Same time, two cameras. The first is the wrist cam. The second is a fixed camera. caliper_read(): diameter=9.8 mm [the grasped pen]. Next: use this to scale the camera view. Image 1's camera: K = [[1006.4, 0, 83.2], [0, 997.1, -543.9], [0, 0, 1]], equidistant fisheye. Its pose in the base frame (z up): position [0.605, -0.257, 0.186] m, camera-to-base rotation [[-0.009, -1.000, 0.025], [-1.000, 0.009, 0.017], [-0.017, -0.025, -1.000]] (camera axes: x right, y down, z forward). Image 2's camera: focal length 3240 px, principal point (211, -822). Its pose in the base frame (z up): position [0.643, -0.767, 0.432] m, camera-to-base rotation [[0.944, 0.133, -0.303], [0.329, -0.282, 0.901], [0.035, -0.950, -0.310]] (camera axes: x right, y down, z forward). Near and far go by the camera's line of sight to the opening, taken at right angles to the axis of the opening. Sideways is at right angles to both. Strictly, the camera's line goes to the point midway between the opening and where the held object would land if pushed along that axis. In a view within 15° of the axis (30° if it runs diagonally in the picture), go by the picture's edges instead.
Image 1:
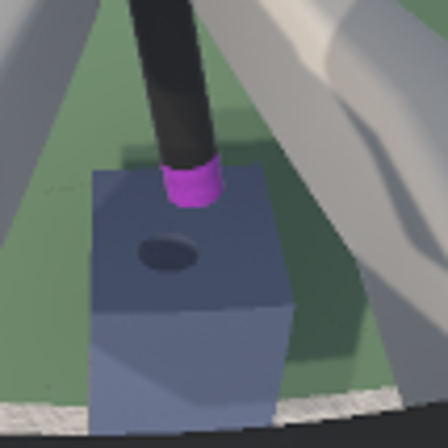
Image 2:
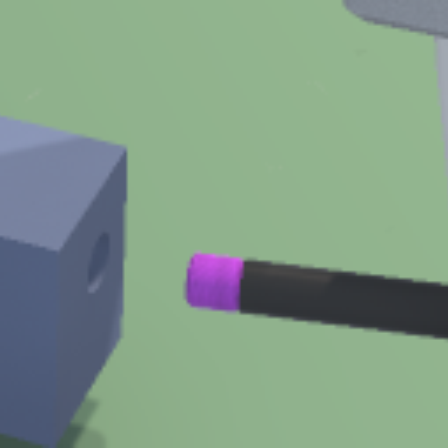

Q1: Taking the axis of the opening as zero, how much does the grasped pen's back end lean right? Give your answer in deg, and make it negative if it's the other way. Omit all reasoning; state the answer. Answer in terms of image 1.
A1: -10

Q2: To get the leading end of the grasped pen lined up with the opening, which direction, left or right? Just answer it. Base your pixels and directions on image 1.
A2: left

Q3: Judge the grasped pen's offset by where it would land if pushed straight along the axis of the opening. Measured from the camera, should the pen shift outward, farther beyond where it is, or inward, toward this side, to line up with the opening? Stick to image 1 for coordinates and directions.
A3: Outward

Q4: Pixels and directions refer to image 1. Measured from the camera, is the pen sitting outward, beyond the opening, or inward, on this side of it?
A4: Inward
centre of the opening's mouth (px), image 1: (168, 252)
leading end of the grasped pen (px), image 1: (196, 193)
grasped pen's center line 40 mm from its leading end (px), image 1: (163, 17)
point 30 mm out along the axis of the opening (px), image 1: (174, 137)
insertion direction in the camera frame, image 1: [0.00, 1.00, -0.02]
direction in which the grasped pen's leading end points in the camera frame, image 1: [0.17, 0.98, -0.01]
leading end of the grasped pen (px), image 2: (188, 279)
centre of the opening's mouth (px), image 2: (98, 261)
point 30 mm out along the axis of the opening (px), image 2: (245, 299)
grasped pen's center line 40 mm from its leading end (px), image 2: (398, 305)
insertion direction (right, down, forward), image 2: [-0.94, -0.14, 0.31]
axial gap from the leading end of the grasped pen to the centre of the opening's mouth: 19.8 mm
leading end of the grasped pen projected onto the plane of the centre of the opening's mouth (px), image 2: (91, 254)
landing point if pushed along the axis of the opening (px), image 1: (190, 266)

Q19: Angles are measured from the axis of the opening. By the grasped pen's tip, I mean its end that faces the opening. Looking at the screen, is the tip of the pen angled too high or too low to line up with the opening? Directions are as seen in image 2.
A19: Too low
